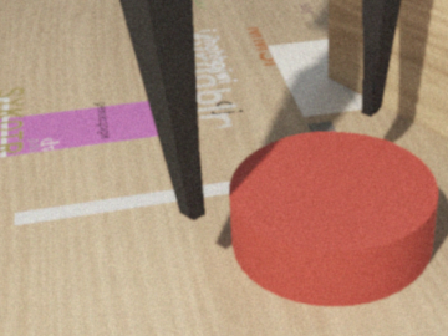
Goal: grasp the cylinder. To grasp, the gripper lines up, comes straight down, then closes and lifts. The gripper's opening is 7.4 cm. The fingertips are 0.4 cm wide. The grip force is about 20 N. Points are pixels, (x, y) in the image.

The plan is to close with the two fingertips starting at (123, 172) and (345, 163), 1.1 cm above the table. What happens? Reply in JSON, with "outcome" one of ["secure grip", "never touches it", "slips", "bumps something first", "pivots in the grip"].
{"outcome": "bumps something first"}
